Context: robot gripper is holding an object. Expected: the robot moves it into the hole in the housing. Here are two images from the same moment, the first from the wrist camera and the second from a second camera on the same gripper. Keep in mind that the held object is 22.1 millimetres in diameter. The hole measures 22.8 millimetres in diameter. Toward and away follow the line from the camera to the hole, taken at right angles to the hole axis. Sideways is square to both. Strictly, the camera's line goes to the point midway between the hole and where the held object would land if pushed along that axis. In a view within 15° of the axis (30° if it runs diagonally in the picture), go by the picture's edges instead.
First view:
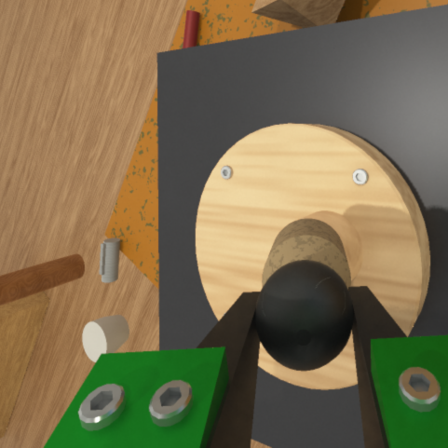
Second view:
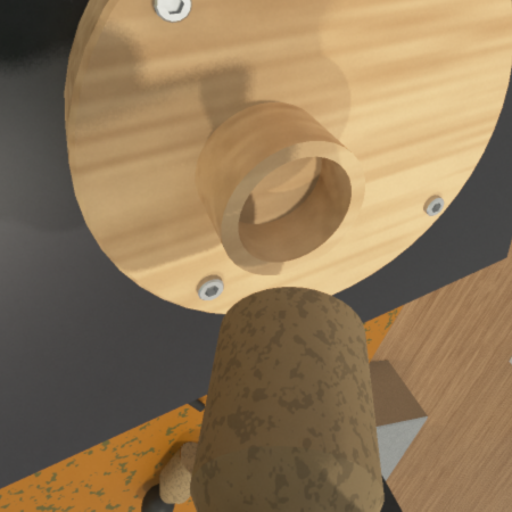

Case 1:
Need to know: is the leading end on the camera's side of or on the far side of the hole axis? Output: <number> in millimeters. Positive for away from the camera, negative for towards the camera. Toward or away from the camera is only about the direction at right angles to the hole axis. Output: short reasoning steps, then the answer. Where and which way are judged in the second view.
The second view: leading end at (292,334), hole at (297,211)
The first view: leading end at (307,255), hole at (308,261)
Let g be the gap along the axis, d the offset away from the second view's camera, and s the offset to the right in the second view
s ≈ -11.5 mm
In the second view it looks 14.0 mm out along the axis: 0.73 g + 0.69 d + 0.06 s = 14.0
In the first view it looks -1.5 mm across the axis (down is positive): -0.98 d - 0.21 s = -1.5
Solving: g = 16.3 mm, d = 4.0 mm
=> 4.0

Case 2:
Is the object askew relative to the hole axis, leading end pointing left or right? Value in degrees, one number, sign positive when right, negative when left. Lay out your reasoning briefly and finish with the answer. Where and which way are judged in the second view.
Leading end at (292,334)
10 mm back along its center line: (289,402)
If it were straight, that would be at (324,393)
The difference has a component of 33.8 px left
At about 7.75 px/mm, that's 33.8 / 7.75 = 4.4 mm
Its back end leans asin(4.4 / 10) = 26° that way, so its leading end points right
=> 26
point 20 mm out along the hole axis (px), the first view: (276,281)
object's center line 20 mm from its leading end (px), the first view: (306,279)
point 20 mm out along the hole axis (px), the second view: (358,292)
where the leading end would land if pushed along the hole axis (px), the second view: (253,261)
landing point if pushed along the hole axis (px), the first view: (331,240)
